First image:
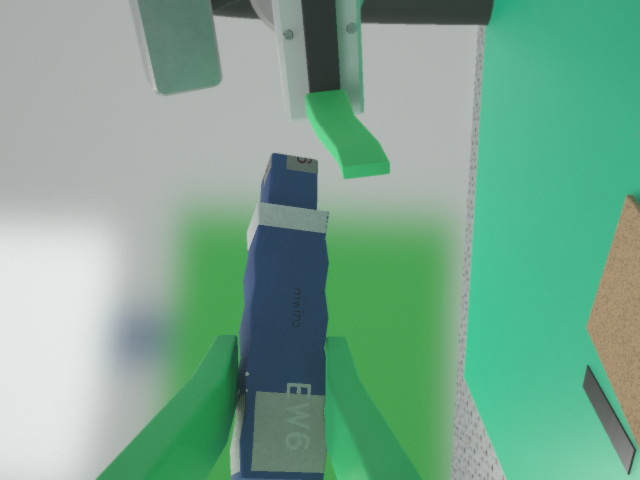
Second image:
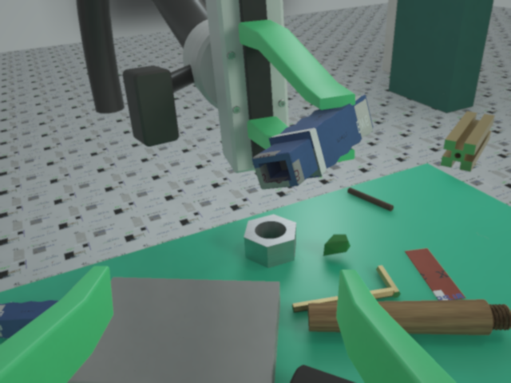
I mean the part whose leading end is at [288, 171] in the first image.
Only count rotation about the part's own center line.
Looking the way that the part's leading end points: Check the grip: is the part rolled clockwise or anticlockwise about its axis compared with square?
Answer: clockwise
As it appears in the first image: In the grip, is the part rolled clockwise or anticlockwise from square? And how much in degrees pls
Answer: clockwise, 15 degrees
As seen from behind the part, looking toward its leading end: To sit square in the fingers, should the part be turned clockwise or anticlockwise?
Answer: anticlockwise
